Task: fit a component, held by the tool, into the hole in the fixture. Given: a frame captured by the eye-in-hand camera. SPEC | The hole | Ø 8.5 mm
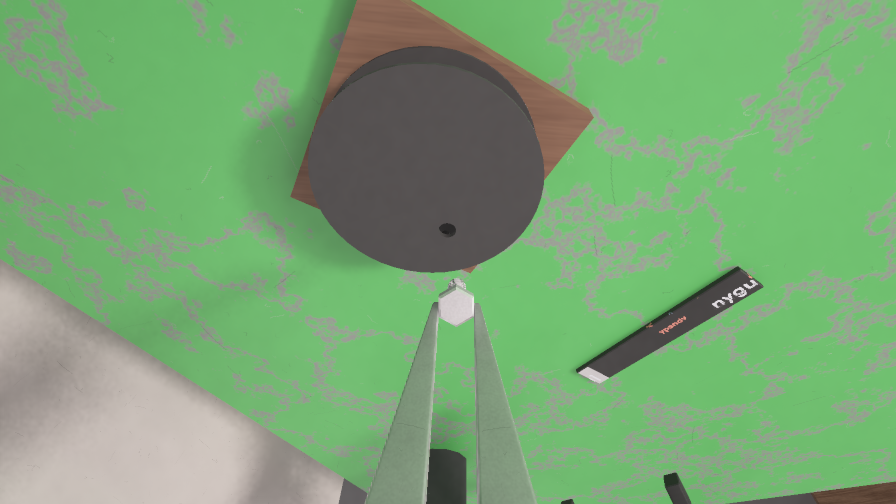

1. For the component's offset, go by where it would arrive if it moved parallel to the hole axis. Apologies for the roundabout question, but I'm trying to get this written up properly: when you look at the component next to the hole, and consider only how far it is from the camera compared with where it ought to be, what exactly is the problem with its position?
It's too far from the camera

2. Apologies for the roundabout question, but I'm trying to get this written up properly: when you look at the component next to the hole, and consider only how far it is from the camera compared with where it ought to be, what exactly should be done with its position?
Move it closer to the camera

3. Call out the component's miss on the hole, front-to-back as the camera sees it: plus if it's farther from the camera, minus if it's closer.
+9.1 mm

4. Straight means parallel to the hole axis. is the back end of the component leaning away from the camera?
no

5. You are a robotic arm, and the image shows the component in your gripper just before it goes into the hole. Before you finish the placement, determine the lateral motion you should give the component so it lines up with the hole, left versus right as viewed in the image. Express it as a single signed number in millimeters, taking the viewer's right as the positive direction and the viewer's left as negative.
-5.4 mm

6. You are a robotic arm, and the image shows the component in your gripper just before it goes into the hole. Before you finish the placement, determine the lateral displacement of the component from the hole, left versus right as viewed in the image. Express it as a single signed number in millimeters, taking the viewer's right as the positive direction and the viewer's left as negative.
+5.4 mm

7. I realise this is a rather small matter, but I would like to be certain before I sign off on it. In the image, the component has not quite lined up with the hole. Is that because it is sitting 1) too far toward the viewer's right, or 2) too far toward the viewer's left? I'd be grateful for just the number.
1
